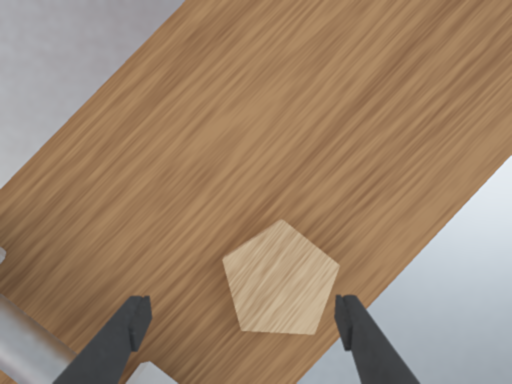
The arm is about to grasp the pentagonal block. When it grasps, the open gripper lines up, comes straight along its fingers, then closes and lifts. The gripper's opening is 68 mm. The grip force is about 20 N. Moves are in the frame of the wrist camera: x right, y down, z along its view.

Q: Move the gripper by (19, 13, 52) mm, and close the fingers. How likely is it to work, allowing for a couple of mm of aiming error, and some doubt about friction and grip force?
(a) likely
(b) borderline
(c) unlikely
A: c

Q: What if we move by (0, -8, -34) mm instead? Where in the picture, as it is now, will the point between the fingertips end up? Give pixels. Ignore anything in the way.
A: (237, 316)

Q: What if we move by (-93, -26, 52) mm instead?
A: (67, 224)

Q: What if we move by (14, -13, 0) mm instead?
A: (279, 271)

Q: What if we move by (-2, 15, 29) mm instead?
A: (241, 318)

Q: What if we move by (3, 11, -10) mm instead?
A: (250, 347)

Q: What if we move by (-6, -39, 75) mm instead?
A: (236, 198)

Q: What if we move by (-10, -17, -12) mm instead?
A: (212, 266)
